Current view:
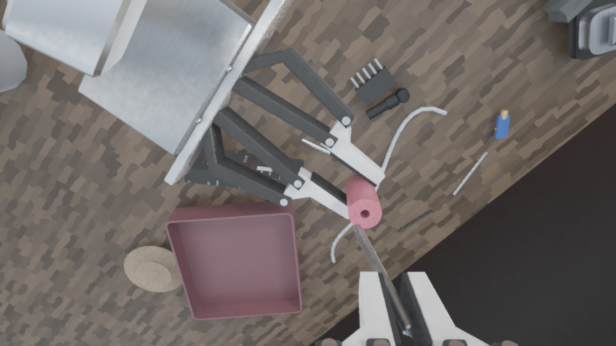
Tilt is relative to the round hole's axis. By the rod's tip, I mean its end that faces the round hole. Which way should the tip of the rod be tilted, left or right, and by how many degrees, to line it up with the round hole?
Right, 11 degrees
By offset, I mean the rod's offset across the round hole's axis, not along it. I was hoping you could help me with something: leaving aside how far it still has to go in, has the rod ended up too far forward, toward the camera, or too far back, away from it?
back
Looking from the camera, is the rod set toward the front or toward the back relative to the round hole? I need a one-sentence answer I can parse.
It is set toward the back.
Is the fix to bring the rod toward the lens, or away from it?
Toward the lens, 3.2 mm.
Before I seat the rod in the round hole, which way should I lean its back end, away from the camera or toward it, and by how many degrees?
Toward the camera, by 3 degrees.
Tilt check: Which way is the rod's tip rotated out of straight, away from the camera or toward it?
The tip is rotated 3° toward the camera.
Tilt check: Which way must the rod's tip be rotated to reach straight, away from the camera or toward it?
The tip must be rotated 3° away from the camera.
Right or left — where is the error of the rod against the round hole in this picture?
Left
